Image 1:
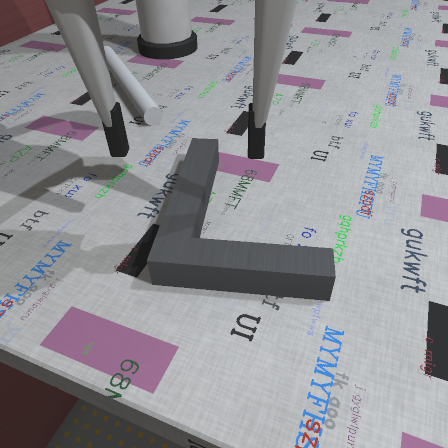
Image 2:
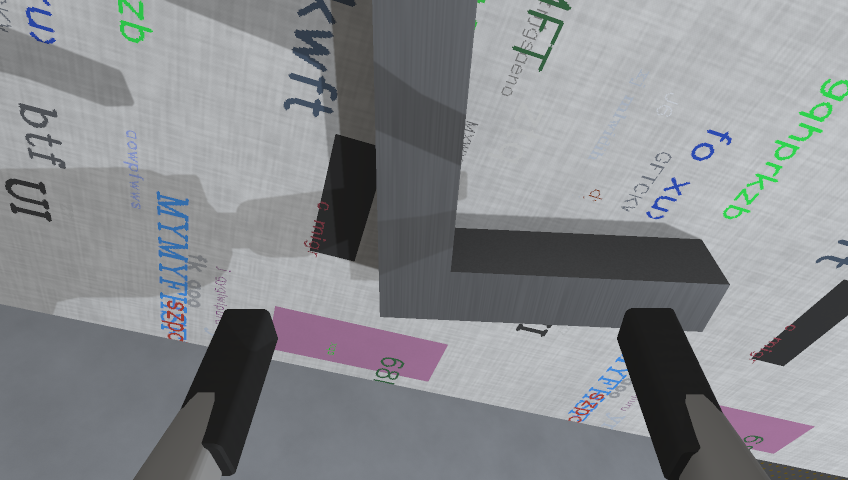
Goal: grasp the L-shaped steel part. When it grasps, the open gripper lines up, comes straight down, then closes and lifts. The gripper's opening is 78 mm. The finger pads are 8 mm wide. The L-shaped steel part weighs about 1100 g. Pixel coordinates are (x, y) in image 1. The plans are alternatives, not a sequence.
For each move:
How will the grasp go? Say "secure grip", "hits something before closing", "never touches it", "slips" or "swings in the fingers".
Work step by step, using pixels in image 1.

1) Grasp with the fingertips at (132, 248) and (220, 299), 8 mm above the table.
Way in: clear.
The fingers overlap it by 16 mm from their tips.
They meet a corner or a slope.
That's too steep for friction to hold.
Answer: slips

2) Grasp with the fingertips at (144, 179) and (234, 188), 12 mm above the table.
Way in: clear.
The fingers overlap it by 12 mm from their tips.
Width at the pads: 24 mm
Once gripped, the pads press on it about 5° from head-on.
Weight: about 1100 g
Center of mass: (213, 224), 51 mm horizontally from the middle of where it's gripped
That's more twist than the pads can resist.
Answer: swings in the fingers
